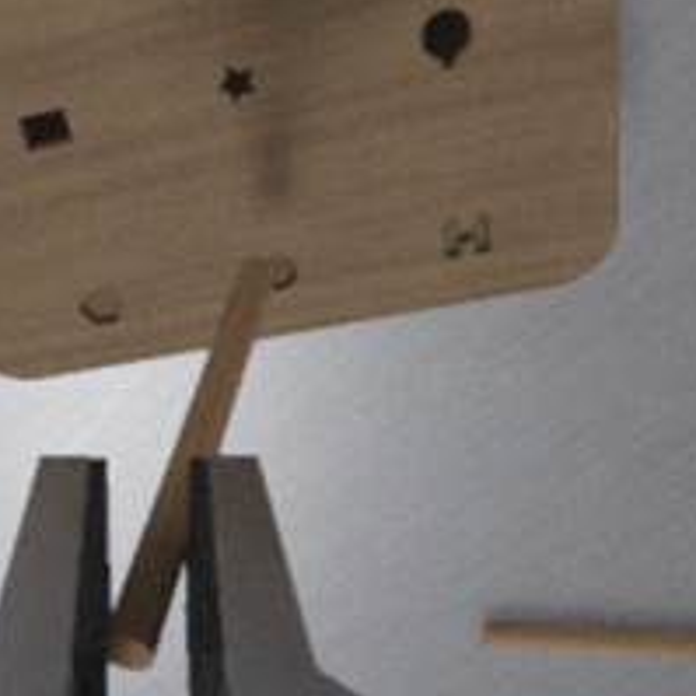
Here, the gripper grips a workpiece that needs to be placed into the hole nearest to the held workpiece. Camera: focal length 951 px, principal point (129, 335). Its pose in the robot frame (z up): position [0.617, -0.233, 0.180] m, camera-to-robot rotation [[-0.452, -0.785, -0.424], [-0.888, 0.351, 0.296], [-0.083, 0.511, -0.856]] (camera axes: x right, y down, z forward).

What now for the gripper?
Swing the workpiece's tail end 13° to the right and 6° nearer to the camera, pivoting on its leading end. Move the workpiece 3.3 mm to the right and 7.0 mm further from the camera. Then push it straight in.
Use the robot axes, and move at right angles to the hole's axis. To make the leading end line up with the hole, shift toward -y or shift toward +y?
-y
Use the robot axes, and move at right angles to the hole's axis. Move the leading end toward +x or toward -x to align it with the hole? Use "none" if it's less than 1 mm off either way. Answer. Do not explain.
-x
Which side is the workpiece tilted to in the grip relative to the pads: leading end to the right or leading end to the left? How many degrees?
right, 16°
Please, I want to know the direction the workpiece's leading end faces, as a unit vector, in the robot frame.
[0.02, -0.24, -0.97]
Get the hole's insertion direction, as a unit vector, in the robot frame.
[0.00, 0.00, -1.00]
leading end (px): (257, 272)
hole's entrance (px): (276, 272)
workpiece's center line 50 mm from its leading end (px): (183, 488)
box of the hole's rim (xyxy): [256, 253, 297, 290]
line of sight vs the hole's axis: 27°
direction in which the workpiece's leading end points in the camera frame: [0.29, -0.60, 0.75]
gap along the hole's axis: 12.9 mm
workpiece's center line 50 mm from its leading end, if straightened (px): (270, 460)
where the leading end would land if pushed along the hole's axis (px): (255, 239)
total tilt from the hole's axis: 14°
